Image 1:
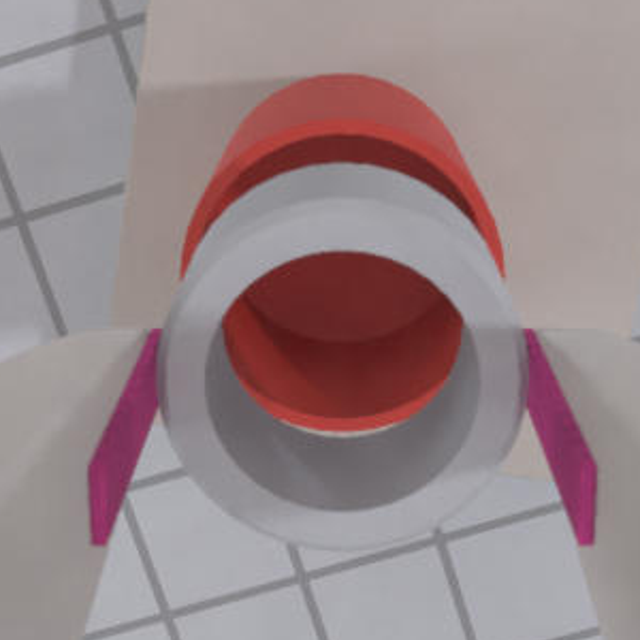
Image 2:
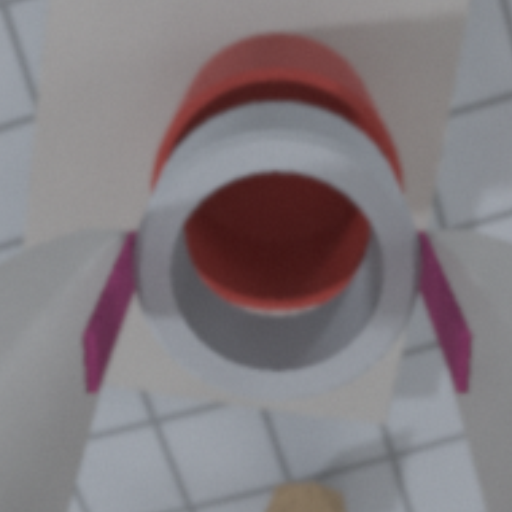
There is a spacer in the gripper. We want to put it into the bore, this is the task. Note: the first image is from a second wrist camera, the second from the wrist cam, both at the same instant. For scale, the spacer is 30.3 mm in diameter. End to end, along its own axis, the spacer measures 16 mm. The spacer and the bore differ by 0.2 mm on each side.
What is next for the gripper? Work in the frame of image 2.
It's lined up and straight, so guide it straight in.
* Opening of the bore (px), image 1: [342, 279]
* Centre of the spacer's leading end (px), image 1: [342, 324]
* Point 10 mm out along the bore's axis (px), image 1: [342, 307]
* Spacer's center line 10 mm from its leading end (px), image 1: [342, 359]
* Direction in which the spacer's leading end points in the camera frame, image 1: [0.00, -0.22, 0.97]
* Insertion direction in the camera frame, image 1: [0.00, -0.22, 0.97]
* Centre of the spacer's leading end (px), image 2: [277, 228]
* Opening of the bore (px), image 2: [277, 193]
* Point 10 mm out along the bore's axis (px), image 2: [277, 215]
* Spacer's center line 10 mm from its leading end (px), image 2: [277, 255]
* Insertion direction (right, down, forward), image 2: [0.00, -0.22, 0.97]
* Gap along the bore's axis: 15 mm
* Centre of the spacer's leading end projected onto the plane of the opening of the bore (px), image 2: [277, 193]
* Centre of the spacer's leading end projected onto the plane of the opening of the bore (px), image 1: [342, 280]
